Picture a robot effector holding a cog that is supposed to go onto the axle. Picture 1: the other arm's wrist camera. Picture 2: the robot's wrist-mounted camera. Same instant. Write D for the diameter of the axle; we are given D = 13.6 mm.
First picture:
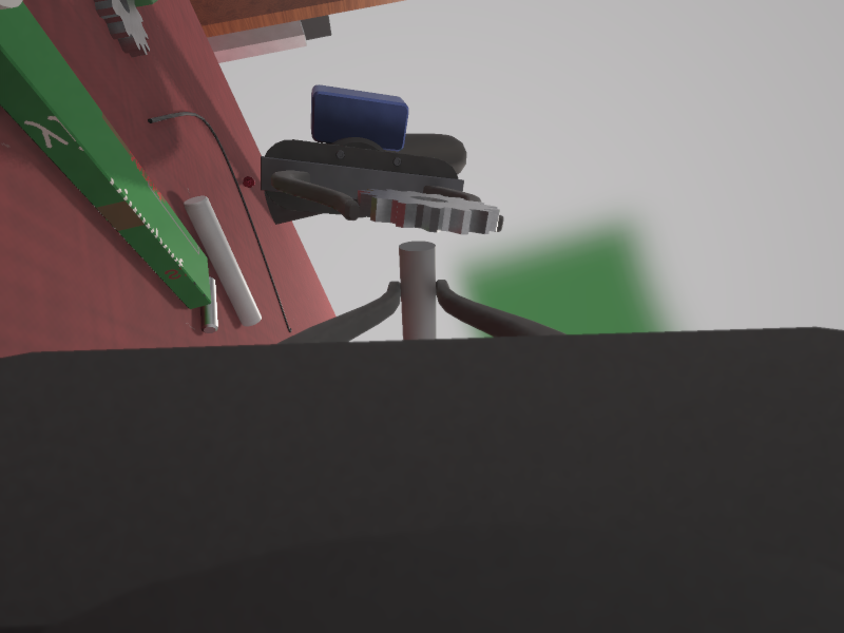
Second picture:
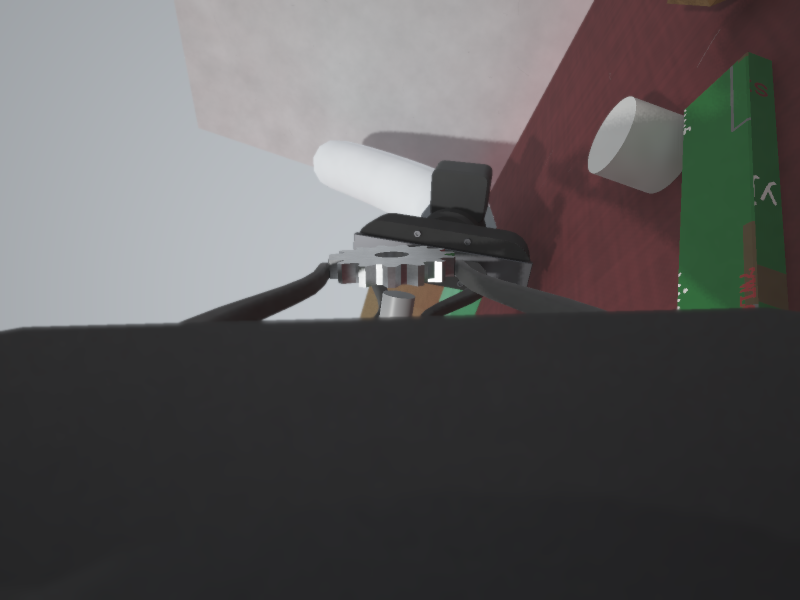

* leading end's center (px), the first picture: (426,220)
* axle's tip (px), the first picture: (417,245)
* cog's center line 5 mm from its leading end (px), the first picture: (428,206)
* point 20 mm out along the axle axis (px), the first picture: (415,189)
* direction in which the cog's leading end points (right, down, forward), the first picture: [-0.12, 0.93, 0.34]
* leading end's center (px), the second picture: (392,272)
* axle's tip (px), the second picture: (399,294)
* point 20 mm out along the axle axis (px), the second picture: (406,246)
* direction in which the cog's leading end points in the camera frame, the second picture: [0.02, 0.96, 0.27]
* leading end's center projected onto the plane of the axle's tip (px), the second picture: (389,293)
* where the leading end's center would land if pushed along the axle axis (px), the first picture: (426,243)
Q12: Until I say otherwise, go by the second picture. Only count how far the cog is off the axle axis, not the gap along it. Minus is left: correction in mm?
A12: 4 mm
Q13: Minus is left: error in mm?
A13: -4 mm
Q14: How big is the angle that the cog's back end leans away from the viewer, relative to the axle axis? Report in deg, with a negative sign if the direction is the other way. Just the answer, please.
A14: -3
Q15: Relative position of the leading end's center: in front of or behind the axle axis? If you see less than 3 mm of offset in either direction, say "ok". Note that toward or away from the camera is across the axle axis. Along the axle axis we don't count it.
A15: ok
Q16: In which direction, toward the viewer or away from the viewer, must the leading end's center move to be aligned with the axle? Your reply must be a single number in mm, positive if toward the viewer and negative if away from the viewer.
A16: -2
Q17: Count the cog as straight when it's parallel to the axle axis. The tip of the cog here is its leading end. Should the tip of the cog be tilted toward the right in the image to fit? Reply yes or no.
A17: no
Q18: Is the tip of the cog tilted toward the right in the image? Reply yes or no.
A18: yes
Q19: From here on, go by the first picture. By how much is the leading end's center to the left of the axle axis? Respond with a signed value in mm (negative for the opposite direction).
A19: -4
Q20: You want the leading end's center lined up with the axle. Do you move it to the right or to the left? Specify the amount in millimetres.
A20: left, 4 mm
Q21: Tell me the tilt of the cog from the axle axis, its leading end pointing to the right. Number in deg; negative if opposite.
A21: -8
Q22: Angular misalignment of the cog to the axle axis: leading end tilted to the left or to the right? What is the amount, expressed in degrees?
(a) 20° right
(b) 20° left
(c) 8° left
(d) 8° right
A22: c
